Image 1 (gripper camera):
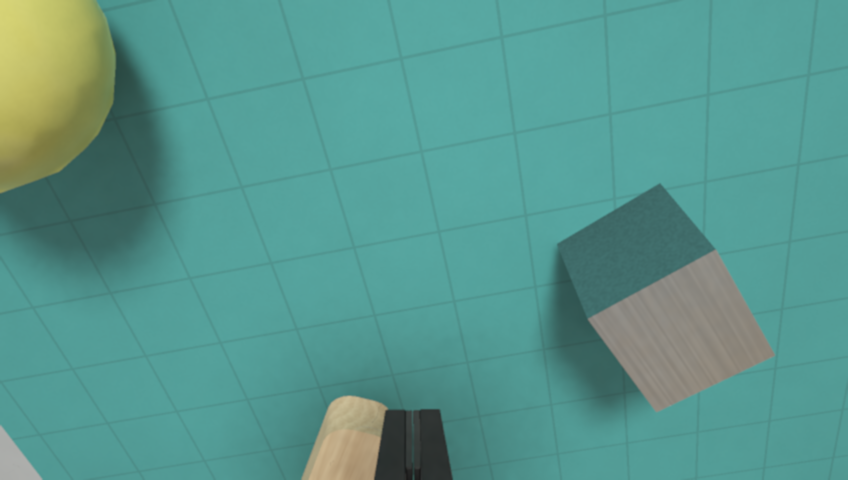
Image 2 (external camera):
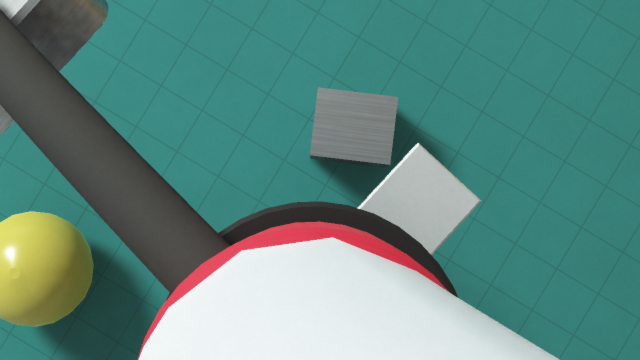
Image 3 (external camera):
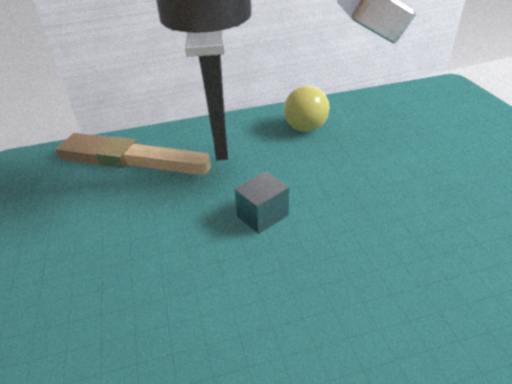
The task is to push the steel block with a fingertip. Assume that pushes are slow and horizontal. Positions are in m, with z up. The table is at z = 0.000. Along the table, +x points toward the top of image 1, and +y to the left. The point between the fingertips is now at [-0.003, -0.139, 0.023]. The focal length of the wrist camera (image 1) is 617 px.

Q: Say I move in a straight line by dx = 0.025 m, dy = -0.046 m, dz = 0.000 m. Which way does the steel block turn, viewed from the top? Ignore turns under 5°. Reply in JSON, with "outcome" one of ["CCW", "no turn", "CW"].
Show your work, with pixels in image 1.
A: The push goes from [412, 425] to [627, 337].
In image 1, it goes mostly right.
The center of mass is at [658, 295]. Projected to the push's height, it's at [672, 318].
The push's line passes through the center of mass.
Pushing right, through the center of mass, slides it with almost no turn.
Answer: {"outcome": "no turn"}

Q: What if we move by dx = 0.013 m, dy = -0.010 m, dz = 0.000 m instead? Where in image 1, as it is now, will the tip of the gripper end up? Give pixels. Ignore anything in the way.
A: [454, 384]

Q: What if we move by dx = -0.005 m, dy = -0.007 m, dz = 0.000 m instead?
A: [443, 439]

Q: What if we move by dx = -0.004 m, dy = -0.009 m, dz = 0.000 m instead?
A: [451, 437]

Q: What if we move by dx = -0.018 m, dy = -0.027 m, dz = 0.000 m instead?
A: [520, 475]
